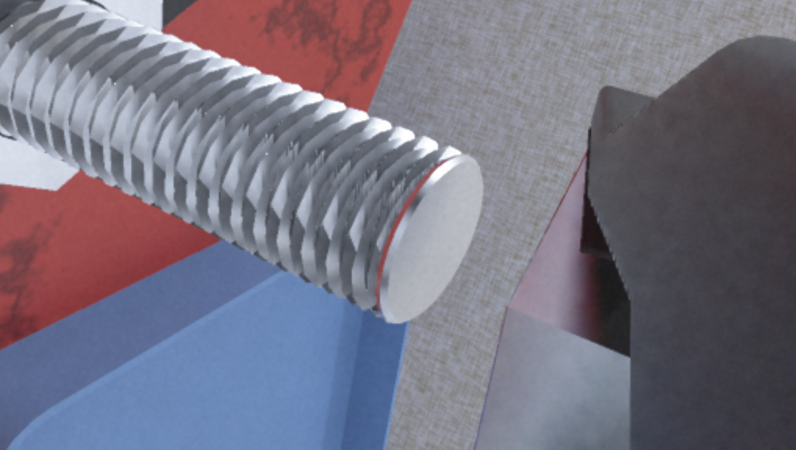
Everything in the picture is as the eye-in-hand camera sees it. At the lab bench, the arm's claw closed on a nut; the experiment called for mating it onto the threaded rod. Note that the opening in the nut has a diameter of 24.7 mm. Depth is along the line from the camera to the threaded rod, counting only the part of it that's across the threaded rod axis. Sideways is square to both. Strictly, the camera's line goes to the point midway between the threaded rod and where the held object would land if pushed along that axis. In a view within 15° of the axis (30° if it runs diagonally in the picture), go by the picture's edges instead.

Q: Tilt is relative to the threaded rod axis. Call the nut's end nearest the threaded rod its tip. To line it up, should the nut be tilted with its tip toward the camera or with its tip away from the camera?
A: Tilt it 3° with its tip away from the camera.

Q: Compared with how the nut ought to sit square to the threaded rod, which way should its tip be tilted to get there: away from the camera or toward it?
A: Away from the camera

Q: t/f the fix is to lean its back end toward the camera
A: true

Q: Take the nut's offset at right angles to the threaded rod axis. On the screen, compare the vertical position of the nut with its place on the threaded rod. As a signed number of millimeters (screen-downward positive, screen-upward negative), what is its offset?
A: +0.8 mm

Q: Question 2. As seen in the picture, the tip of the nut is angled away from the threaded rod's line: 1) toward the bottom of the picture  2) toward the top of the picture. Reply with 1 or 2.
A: 1

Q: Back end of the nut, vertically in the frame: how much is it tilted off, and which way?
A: 2°, up

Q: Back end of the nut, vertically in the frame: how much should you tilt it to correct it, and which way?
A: 2°, down

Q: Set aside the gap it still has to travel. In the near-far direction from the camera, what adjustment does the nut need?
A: Move it nearer the camera.

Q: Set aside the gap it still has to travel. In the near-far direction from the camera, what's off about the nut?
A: It's too far from the camera.

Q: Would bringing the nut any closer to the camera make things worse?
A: No
